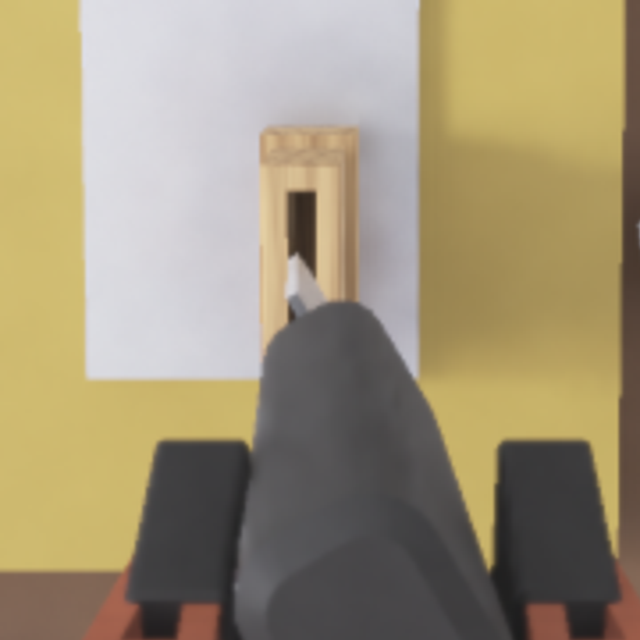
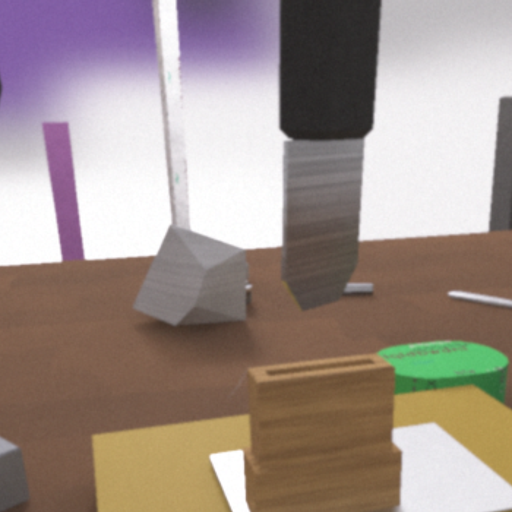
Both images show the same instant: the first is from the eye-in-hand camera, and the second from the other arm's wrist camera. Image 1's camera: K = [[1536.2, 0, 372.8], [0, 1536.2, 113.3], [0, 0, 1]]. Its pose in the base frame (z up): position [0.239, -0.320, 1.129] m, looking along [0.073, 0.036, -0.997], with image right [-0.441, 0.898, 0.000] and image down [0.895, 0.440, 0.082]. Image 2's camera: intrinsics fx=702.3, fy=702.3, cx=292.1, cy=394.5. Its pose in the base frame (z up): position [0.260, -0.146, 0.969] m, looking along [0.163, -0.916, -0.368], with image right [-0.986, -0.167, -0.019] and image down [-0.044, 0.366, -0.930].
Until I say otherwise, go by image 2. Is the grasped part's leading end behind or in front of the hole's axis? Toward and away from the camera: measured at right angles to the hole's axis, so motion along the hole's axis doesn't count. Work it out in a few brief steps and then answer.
Tip at (320, 305), hole at (321, 367)
Gap along the axis ≈ 17.4 mm
Pushed straight in, it lands at (320, 375)
Its miss has a component of 8.8 px toward the viewer
Scale that way ≈ 1.37 px/mm
Offset = 8.8 / 1.37 = 6.4 mm
Answer: in front

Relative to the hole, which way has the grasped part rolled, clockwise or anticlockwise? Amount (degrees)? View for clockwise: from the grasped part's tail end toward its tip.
30° anticlockwise

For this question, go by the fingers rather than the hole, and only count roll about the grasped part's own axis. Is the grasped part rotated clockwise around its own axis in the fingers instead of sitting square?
no

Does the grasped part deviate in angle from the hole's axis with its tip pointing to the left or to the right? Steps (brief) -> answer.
Tip at (320, 305)
50 mm back along its center line: (328, 68)
If it were straight, that would be at (318, 68)
The difference has a component of 10.0 px to the right
At about 4.89 px/mm, that's 10.0 / 4.89 = 2.0 mm
Its tail end leans asin(2.0 / 50) = 2° that way, so its tip points to the left
Answer: left

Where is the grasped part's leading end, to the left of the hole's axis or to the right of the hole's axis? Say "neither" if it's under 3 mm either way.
neither

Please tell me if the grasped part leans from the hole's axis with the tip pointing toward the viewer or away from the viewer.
away

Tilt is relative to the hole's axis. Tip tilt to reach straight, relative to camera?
2° toward the camera.
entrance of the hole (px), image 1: (302, 286)
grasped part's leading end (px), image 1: (341, 328)
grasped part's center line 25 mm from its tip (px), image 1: (347, 370)
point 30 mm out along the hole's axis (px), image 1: (290, 333)
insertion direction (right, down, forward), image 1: [0.00, -0.08, 1.00]
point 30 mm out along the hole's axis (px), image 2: (320, 246)
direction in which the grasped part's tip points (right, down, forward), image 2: [-0.02, 0.92, 0.40]
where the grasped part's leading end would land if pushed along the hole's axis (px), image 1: (344, 301)

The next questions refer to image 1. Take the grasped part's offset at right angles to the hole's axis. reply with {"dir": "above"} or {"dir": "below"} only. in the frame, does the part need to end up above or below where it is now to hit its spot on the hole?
{"dir": "above"}

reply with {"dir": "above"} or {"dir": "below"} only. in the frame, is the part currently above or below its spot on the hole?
{"dir": "below"}
